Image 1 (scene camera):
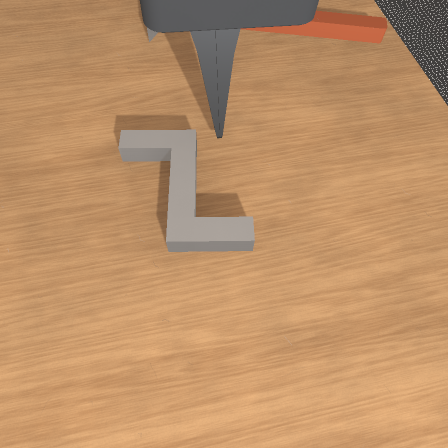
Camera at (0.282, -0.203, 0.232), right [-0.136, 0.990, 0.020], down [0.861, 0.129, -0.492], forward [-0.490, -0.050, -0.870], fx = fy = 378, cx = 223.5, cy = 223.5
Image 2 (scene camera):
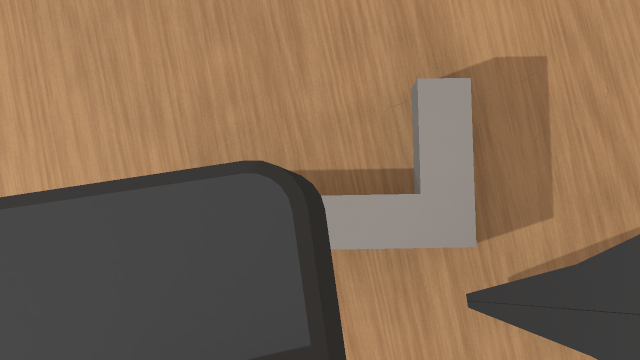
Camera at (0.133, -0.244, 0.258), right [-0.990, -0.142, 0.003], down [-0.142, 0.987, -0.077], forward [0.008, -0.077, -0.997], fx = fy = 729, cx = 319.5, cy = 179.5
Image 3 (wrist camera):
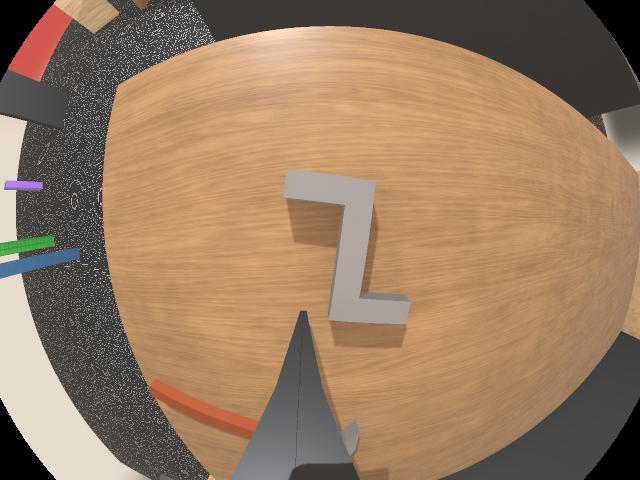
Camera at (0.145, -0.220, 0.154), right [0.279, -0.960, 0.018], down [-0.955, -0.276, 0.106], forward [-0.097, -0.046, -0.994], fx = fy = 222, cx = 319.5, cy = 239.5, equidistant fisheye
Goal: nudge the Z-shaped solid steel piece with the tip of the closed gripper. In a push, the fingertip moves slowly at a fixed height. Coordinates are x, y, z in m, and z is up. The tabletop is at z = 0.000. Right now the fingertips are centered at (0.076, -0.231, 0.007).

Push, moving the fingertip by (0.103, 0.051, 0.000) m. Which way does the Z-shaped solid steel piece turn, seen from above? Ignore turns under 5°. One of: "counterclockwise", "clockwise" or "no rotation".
no rotation
